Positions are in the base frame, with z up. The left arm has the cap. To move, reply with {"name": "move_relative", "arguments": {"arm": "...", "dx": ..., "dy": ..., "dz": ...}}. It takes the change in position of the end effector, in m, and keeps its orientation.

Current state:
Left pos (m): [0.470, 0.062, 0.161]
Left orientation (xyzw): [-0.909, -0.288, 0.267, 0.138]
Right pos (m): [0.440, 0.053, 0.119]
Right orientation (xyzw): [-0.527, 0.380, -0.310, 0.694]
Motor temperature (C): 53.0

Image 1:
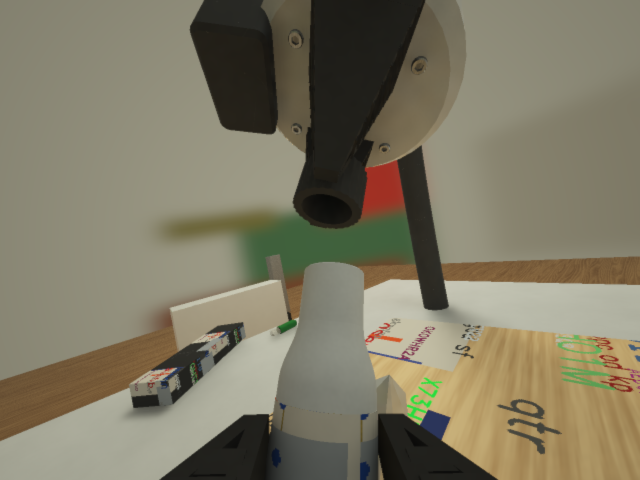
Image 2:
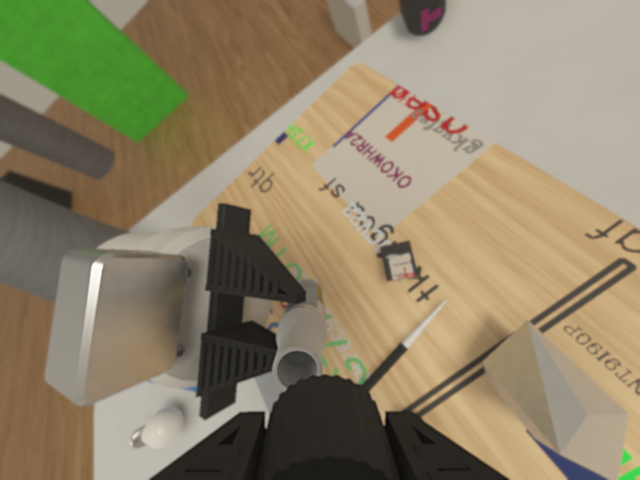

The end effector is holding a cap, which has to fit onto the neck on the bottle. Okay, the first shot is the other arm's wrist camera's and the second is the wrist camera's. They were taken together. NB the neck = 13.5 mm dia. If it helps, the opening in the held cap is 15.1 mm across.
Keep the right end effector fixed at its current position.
{"name": "move_relative", "arguments": {"arm": "right", "dx": 0.000, "dy": 0.000, "dz": 0.000}}
